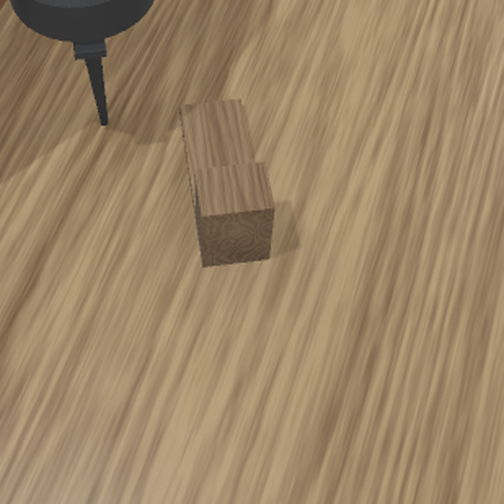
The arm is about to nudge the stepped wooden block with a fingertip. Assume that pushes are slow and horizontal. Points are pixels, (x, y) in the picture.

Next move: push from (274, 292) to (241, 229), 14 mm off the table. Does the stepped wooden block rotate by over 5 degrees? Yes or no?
No
